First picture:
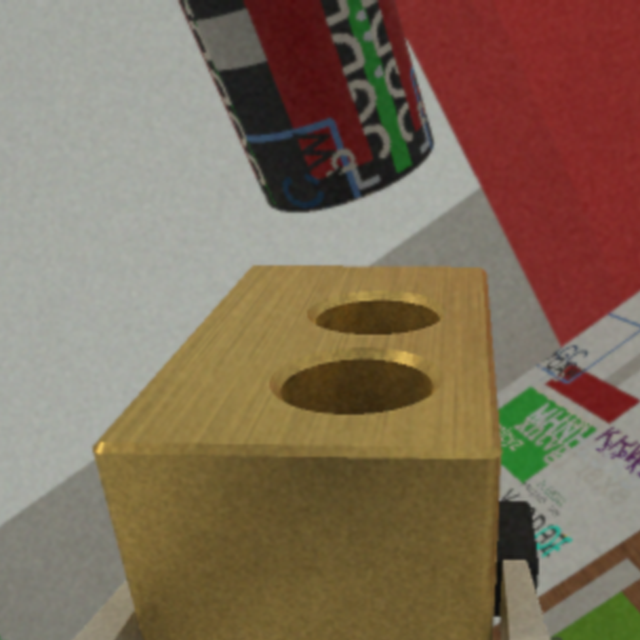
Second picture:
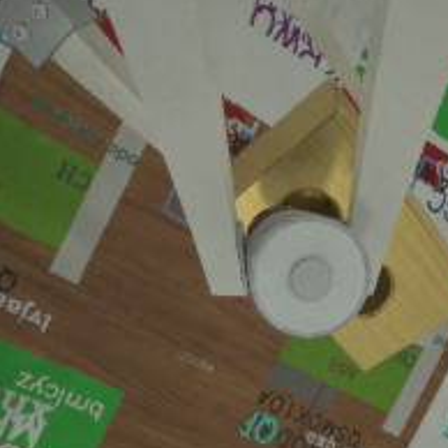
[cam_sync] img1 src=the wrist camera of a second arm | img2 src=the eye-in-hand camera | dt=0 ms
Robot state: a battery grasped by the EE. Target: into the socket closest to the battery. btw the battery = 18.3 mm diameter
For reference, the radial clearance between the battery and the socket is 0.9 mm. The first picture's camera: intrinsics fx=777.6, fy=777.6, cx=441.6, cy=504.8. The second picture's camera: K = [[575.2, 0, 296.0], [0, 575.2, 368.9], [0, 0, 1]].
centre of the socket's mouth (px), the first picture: (356, 378)
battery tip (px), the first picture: (350, 172)
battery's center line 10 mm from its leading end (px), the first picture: (313, 68)
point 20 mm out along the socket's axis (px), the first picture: (347, 219)
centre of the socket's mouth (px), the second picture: (306, 225)
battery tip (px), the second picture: (280, 242)
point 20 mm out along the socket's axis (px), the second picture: (308, 253)
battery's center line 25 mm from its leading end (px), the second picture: (288, 252)
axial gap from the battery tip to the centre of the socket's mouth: 26.6 mm
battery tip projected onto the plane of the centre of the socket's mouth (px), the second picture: (282, 205)
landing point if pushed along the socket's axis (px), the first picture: (363, 408)
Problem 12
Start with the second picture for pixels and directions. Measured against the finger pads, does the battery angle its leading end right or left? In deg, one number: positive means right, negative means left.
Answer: -5
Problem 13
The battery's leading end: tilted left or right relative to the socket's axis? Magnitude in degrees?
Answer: 5 deg left
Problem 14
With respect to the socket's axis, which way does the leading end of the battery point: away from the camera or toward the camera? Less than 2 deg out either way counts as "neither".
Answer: away
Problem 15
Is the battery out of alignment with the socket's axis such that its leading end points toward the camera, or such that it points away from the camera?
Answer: away
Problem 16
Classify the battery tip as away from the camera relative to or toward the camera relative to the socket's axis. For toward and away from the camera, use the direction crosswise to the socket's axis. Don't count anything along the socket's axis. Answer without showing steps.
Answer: toward
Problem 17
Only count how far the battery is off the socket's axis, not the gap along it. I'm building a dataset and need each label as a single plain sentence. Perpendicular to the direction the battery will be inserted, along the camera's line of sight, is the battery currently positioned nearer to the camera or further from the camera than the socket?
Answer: It is positioned nearer to the camera.
